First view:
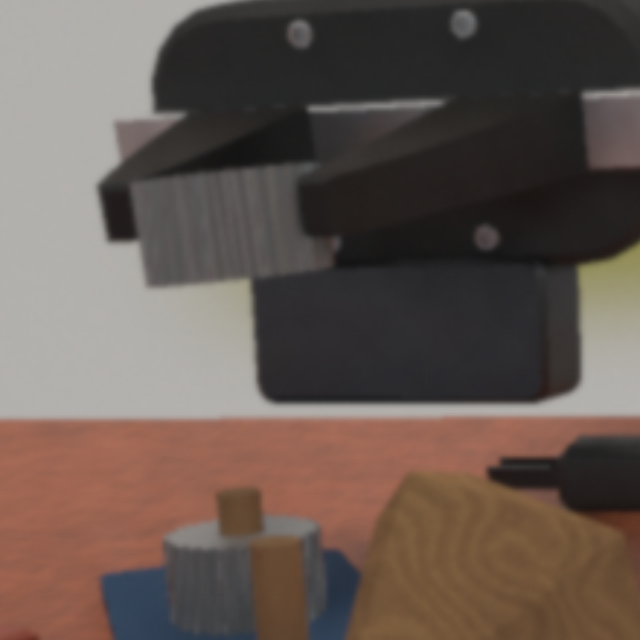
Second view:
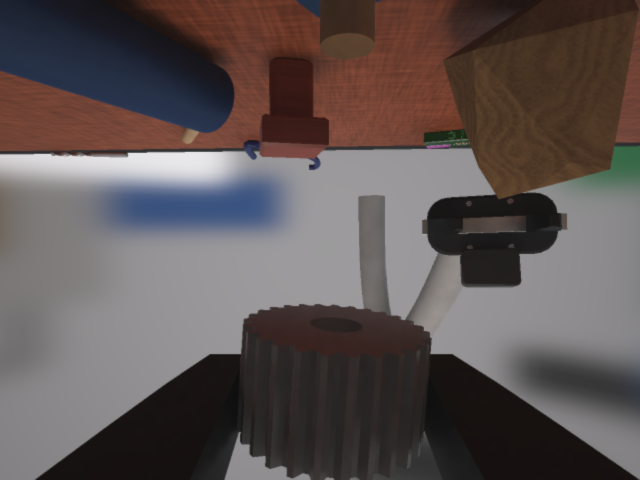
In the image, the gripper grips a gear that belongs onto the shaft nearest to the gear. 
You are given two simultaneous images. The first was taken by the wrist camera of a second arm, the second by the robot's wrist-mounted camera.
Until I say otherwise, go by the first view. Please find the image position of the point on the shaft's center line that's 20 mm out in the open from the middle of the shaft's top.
(264, 423)
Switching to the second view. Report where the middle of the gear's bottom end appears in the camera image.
(336, 324)
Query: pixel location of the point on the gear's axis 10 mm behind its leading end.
(332, 383)
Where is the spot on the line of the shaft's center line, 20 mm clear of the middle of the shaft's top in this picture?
(346, 175)
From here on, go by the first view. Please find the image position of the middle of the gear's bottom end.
(241, 276)
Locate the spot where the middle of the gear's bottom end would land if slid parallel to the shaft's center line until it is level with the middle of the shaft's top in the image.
(264, 541)
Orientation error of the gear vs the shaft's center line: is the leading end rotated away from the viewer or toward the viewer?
toward
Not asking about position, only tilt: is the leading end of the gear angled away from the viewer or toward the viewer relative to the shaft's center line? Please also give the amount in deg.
1.9 deg toward
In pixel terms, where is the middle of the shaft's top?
(274, 540)
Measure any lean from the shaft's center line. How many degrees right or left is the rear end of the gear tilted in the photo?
3.5° left.
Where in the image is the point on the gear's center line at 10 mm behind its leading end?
(231, 214)
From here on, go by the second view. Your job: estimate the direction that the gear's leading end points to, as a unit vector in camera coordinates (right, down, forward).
[0.07, -1.00, -0.05]
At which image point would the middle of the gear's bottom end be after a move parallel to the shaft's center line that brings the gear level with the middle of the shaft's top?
(336, 48)
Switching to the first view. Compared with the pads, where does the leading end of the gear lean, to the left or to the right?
right
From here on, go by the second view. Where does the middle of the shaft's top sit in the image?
(347, 47)
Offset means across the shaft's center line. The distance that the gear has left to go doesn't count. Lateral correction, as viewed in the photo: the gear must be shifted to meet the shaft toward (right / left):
Right
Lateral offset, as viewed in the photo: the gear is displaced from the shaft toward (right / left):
Left
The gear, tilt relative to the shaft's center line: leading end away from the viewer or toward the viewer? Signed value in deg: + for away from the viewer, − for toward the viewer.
0.2
